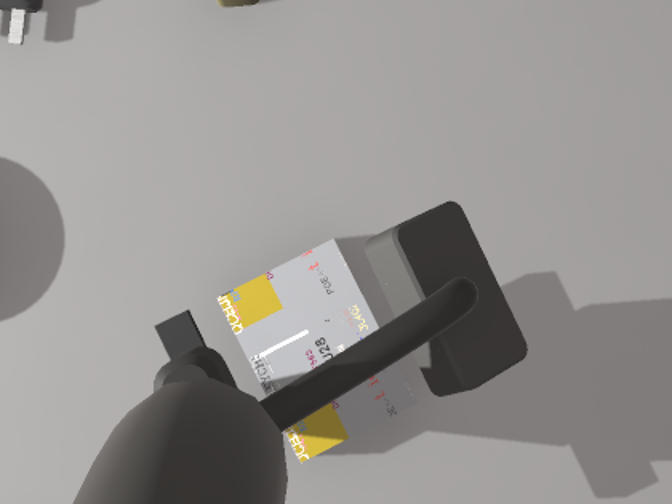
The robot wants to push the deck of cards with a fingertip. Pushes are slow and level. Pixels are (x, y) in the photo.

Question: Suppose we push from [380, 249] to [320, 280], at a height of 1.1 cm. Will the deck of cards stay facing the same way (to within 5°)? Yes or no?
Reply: No
